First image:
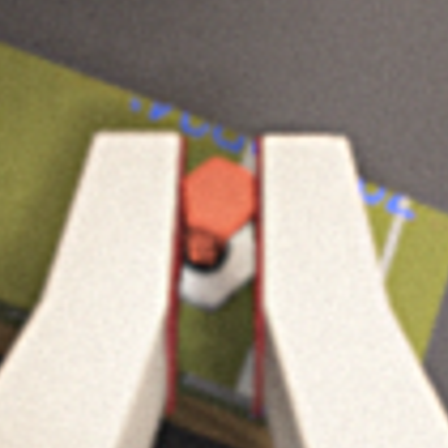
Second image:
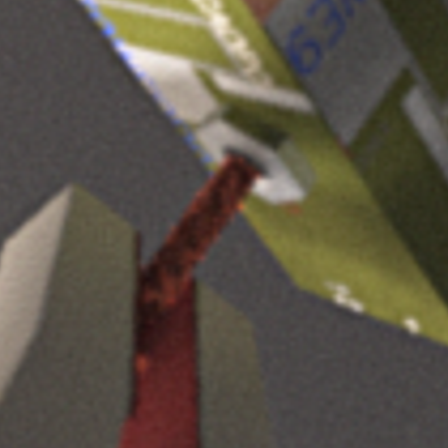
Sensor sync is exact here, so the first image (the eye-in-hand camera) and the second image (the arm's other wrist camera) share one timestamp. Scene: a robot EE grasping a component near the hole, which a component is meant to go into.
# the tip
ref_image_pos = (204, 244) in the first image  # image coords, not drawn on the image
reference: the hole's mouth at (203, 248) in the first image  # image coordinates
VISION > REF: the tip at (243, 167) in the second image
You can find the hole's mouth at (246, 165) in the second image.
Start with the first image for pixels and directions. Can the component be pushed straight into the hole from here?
Yes. It's lined up and straight, so slide it straight in.
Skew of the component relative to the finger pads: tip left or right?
Left
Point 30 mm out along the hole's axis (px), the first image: (227, 184)
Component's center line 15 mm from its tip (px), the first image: (214, 215)
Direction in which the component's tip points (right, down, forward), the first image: [-0.09, 0.35, 0.93]
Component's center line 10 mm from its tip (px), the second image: (182, 249)
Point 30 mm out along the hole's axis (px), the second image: (52, 427)
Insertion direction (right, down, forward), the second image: [0.58, -0.74, 0.34]
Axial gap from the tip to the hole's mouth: 0.2 mm
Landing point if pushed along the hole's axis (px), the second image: (244, 165)
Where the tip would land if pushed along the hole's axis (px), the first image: (204, 244)
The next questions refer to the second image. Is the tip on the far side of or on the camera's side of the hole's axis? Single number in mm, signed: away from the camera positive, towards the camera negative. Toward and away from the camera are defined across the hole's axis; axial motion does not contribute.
0.3
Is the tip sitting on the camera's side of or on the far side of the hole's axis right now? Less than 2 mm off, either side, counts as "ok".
ok
